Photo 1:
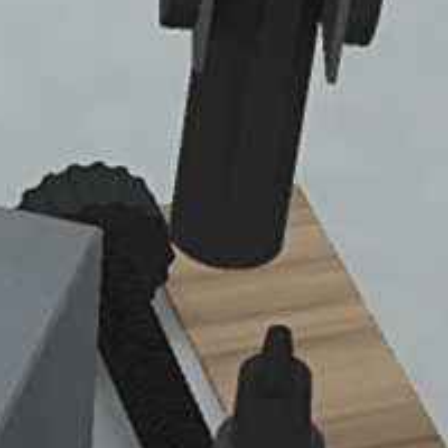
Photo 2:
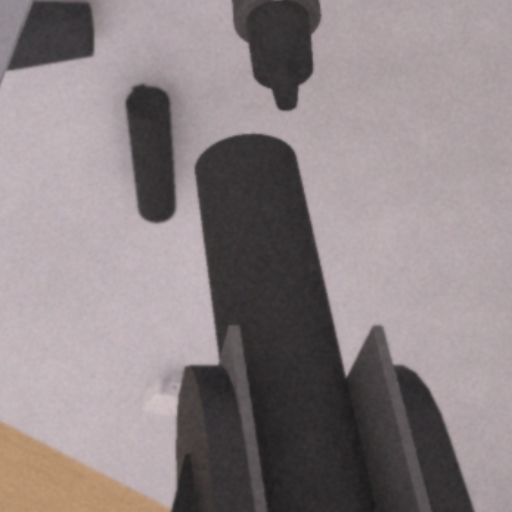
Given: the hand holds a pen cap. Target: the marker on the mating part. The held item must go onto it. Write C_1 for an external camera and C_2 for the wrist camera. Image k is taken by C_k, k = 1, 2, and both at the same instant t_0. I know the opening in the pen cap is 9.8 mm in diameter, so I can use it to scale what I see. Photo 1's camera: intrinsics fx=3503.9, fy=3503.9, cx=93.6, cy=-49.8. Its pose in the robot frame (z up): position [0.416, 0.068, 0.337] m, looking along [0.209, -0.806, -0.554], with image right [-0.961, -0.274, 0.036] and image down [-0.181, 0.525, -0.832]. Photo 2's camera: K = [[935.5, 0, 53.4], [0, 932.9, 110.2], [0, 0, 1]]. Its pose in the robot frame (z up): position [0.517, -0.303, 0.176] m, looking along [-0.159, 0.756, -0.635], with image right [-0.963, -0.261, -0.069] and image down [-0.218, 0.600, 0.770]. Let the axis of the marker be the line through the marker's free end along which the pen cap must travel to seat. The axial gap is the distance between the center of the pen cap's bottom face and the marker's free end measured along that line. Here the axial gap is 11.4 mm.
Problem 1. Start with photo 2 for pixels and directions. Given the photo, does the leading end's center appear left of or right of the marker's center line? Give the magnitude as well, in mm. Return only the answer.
left, 5.9 mm
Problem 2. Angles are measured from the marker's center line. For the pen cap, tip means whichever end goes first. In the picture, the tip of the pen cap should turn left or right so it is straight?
right
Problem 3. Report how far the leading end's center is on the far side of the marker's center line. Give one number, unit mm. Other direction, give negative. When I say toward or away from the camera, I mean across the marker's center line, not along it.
-3.0
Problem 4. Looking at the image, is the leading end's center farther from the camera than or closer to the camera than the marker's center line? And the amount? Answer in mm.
closer, 3.0 mm
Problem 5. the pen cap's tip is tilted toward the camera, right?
no
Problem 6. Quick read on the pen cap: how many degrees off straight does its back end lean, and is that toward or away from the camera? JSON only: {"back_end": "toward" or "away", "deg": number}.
{"back_end": "toward", "deg": 2}
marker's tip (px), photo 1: (279, 332)
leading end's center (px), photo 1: (225, 237)
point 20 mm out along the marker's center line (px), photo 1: (291, 184)
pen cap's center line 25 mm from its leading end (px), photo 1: (255, 39)
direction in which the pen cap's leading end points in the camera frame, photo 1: [-0.11, 0.85, 0.51]
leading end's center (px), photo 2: (245, 164)
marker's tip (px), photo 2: (287, 104)
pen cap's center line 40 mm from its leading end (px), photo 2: (303, 497)
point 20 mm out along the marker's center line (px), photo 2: (302, 234)
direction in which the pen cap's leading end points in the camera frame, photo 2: [0.00, -0.74, 0.67]
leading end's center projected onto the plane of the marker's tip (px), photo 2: (239, 94)
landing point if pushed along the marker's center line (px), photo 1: (219, 320)
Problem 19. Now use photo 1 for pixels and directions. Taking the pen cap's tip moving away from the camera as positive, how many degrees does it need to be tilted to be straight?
3°
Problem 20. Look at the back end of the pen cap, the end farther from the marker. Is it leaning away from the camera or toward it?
Away
